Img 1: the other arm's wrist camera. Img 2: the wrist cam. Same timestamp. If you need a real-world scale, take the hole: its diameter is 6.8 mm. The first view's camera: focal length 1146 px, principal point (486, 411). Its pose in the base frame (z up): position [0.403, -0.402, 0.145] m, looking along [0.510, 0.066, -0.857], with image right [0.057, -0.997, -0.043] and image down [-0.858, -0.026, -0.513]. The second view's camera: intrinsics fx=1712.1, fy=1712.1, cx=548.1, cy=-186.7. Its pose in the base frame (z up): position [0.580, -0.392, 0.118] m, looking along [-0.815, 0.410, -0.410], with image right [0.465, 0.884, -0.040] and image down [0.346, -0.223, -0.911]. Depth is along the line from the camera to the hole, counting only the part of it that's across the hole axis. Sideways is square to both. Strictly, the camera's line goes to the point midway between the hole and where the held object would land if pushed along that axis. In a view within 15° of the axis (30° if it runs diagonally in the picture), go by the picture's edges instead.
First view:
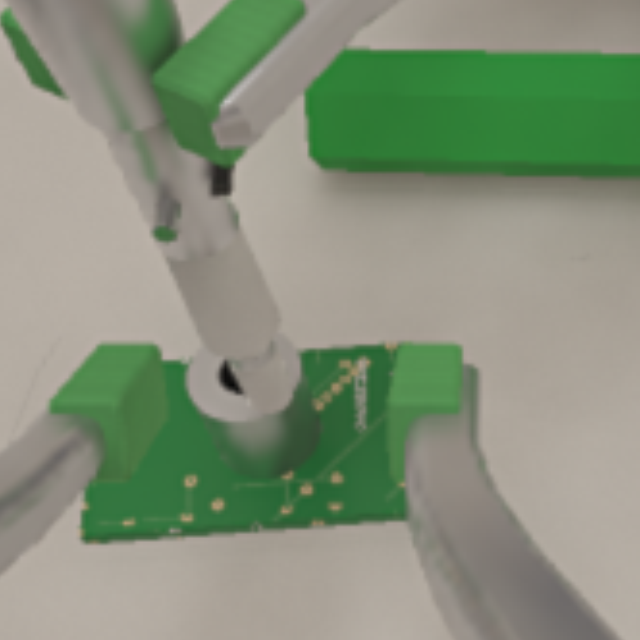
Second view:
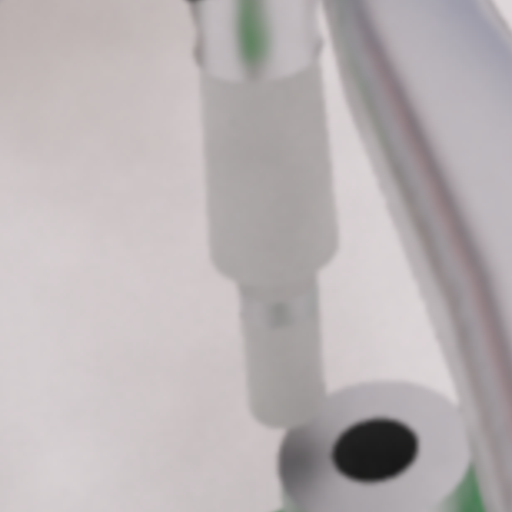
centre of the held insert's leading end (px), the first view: (270, 394)
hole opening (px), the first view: (243, 372)
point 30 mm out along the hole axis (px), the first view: (182, 225)
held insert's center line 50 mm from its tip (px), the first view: (139, 98)
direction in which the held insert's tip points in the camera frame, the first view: [0.08, 0.53, 0.85]
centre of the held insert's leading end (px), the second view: (287, 402)
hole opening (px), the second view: (375, 449)
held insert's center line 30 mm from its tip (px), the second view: (261, 75)
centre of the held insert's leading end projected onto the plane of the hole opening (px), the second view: (291, 431)
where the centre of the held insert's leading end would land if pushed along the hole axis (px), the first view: (275, 406)
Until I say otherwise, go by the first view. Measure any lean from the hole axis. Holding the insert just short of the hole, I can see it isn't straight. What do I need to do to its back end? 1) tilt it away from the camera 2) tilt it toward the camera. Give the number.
2
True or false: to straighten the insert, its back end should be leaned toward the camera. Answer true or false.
true
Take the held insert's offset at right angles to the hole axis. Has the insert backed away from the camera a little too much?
No
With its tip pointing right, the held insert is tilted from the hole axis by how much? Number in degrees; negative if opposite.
1
